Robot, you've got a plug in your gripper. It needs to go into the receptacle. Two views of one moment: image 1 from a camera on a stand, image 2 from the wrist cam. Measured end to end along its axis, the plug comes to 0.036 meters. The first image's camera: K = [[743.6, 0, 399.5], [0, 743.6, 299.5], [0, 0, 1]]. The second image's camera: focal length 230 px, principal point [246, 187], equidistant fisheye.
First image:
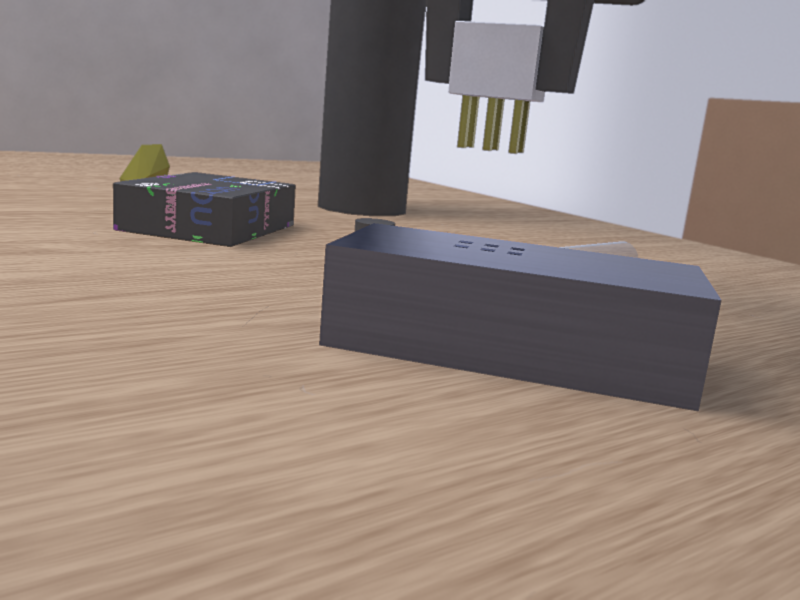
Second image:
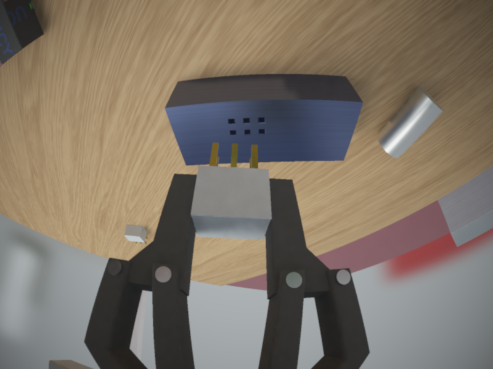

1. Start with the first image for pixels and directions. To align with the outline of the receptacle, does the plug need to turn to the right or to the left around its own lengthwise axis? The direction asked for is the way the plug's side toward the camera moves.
right
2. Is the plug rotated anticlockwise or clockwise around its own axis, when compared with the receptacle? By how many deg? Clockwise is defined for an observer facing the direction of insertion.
8 degrees clockwise
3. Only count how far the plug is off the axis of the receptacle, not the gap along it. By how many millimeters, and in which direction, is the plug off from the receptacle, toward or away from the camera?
10 mm away from the camera
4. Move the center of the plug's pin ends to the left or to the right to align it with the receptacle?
right
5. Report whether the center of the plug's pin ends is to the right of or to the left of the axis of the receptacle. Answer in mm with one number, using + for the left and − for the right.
3
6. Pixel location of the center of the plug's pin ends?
[490, 150]
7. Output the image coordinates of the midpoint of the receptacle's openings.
[489, 247]
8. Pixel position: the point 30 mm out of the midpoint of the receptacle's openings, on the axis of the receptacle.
[502, 146]
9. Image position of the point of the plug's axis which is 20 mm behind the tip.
[498, 82]
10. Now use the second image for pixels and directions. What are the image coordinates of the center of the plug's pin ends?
[234, 152]
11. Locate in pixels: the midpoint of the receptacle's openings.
[246, 126]
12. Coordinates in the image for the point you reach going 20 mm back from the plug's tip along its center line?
[232, 190]
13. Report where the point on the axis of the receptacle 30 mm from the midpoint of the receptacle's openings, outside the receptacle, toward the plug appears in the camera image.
[246, 169]
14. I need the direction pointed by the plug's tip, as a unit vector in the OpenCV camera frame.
[0.01, -0.81, 0.59]
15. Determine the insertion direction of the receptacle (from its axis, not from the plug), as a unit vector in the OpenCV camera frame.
[0.01, -0.81, 0.59]
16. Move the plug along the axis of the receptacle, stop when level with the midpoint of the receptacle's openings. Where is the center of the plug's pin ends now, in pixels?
[237, 113]
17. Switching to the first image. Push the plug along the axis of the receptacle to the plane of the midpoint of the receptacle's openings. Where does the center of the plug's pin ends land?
[479, 241]
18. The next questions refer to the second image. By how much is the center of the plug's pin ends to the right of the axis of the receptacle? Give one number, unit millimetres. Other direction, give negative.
-5
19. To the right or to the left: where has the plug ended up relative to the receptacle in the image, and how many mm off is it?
To the left, 5 mm
